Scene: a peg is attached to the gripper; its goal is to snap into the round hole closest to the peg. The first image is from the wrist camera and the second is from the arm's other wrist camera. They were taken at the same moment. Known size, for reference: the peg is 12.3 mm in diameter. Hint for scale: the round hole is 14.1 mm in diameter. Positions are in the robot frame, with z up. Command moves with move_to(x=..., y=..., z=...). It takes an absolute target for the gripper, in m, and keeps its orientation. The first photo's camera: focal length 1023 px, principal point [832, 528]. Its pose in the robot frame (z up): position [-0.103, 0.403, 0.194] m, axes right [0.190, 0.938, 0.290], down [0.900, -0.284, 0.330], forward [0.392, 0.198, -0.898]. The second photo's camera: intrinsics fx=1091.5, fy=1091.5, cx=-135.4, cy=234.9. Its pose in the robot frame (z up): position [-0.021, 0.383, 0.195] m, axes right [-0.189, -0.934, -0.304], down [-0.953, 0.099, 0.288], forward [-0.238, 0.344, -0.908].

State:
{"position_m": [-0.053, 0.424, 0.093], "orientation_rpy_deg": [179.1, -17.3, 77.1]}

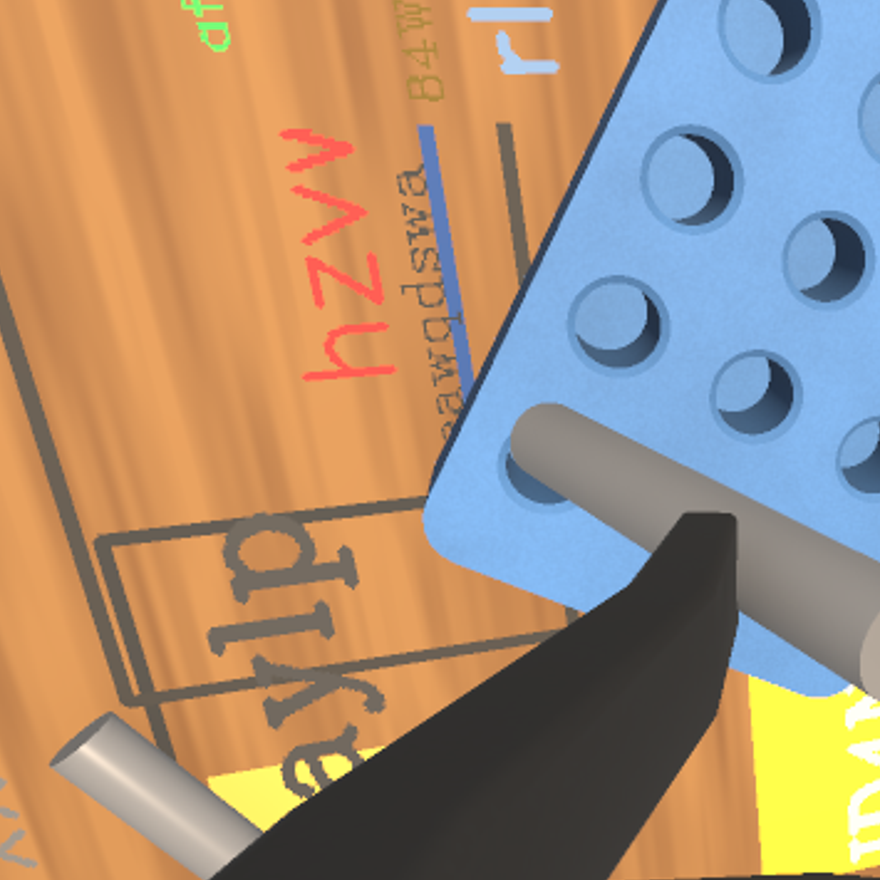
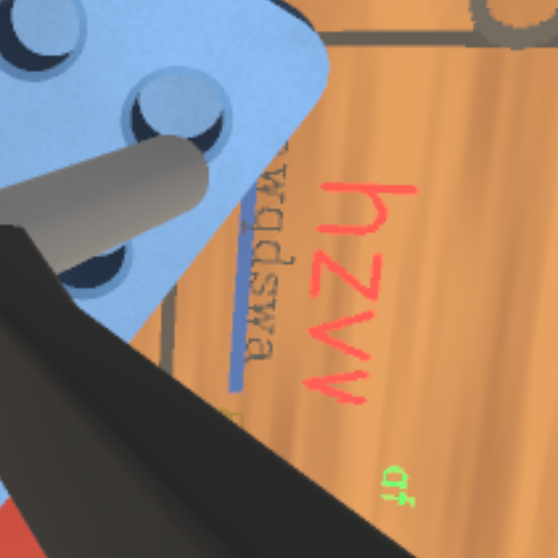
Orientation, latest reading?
[179.1, -17.3, 77.1]
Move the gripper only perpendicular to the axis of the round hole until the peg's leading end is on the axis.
move_to(x=-0.046, y=0.423, z=0.093)
